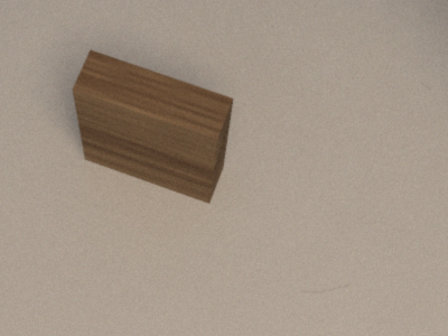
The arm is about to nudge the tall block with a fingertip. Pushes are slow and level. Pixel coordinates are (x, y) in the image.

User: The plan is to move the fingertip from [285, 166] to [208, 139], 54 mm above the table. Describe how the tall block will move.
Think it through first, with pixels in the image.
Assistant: In the image, it goes mostly left.
The center of mass is at [153, 131]. Projected to the push's height, it's at [153, 120].
The push's line passes through the center of mass.
Pushing left, through the center of mass, slides it with almost no turn.
Answer: It slides along with almost no turn.
